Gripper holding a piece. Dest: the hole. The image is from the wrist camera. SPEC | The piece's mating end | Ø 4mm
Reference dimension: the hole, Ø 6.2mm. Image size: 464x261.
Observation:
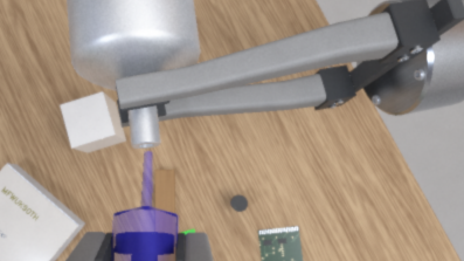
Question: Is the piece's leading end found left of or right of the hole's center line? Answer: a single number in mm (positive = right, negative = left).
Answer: 0.5
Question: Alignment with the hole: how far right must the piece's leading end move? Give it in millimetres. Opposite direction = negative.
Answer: -0.5
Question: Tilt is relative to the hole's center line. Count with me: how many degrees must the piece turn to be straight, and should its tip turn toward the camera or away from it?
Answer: 7 degrees, toward the camera.
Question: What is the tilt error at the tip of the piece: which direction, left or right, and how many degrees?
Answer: Right, 8°
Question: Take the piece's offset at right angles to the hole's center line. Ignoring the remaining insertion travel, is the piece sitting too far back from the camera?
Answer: No.
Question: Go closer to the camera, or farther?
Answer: Farther.
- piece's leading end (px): (148, 152)
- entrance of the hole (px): (146, 145)
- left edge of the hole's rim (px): (139, 146)
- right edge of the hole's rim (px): (153, 144)
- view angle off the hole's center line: 78°
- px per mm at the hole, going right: 2.4
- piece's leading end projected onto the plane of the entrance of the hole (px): (146, 133)
